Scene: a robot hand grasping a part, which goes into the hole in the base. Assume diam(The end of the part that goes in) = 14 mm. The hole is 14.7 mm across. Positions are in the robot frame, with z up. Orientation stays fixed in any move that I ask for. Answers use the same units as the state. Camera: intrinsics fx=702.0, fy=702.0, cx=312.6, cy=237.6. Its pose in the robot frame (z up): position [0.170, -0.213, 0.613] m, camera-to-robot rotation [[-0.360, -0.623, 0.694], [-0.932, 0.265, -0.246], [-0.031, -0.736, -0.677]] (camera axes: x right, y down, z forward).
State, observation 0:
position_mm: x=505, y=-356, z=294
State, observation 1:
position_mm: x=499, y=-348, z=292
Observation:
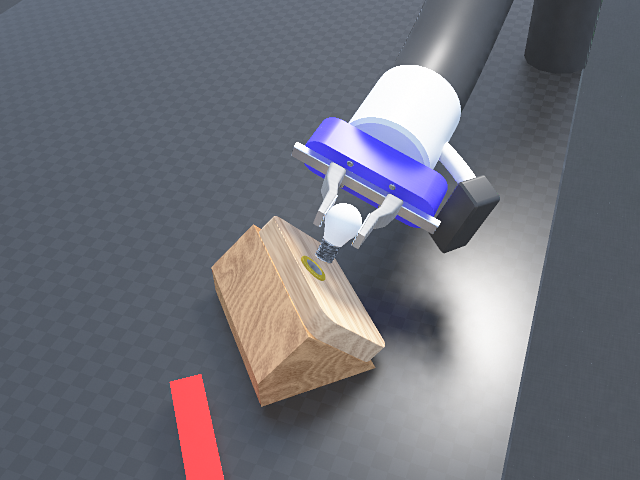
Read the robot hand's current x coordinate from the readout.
499 mm
